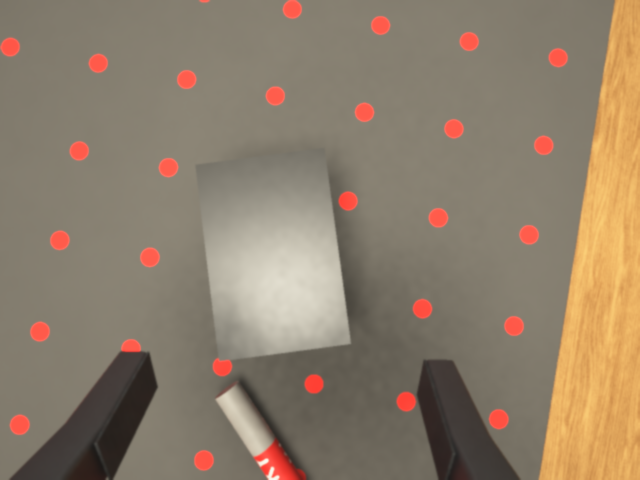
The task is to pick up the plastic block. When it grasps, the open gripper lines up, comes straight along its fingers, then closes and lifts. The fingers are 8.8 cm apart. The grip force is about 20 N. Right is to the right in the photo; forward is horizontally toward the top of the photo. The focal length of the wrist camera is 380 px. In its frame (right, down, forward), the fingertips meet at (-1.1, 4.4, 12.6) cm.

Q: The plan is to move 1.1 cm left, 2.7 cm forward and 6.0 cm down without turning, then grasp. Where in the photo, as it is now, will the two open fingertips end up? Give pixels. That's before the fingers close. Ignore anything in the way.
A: (186, 278) and (365, 283)

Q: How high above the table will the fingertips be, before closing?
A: 5.2 cm

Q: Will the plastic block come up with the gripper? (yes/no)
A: yes

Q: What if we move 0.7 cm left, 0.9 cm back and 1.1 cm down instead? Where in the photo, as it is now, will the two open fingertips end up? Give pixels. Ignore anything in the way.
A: (147, 386) and (392, 393)

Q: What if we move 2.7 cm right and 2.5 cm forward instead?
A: (237, 294) and (501, 301)

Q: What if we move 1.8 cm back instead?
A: (152, 424) and (420, 432)

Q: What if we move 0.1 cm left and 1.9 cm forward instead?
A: (151, 311) and (415, 319)
